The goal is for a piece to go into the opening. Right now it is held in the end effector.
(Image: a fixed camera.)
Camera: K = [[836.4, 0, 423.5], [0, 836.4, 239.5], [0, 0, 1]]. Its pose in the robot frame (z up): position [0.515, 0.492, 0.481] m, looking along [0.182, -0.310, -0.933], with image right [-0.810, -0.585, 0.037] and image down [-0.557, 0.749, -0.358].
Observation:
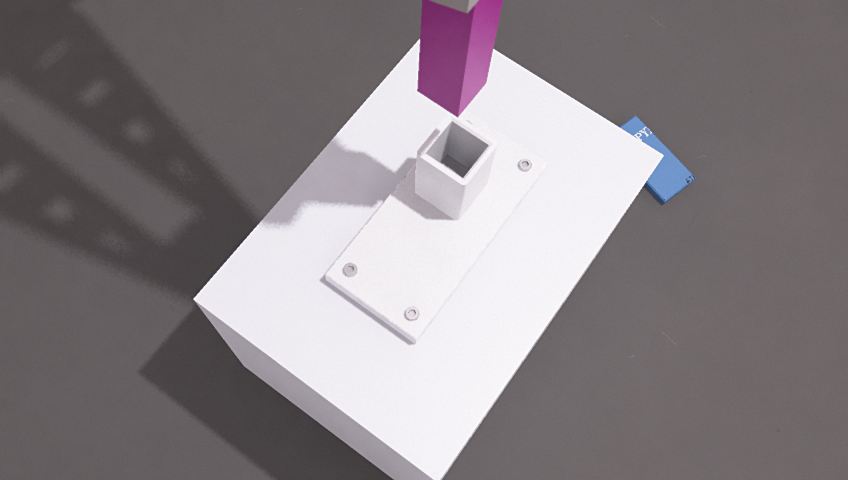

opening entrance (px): (457, 147)
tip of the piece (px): (451, 87)
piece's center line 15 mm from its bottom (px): (456, 53)
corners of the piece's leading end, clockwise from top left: (446, 57), (486, 83), (457, 117), (417, 91)
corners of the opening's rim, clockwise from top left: (451, 119), (489, 143), (463, 177), (425, 152)
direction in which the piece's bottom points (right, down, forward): [-0.04, 0.36, 0.93]
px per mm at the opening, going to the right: 3.5
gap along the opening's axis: 0.028 m
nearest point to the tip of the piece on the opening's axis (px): (465, 97)
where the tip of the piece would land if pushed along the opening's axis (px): (445, 138)
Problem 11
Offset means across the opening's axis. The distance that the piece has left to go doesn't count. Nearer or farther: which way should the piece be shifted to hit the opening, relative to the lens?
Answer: Nearer
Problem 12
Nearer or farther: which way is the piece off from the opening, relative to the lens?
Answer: Farther
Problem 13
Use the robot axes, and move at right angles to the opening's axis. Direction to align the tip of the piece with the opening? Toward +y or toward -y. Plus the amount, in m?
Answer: 0.000 m
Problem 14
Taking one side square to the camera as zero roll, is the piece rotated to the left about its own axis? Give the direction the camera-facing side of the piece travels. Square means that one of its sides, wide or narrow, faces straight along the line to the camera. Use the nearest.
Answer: yes
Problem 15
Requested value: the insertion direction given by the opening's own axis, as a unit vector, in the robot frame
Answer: [0.00, 0.00, -1.00]
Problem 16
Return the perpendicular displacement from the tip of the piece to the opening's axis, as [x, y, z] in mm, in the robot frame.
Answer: [-4.5, 0.3, 0.0]
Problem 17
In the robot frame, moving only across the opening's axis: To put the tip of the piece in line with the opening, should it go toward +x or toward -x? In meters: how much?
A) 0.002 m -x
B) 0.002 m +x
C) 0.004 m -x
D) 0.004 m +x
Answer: C
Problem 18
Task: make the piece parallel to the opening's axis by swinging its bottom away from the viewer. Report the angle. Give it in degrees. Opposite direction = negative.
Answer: 0
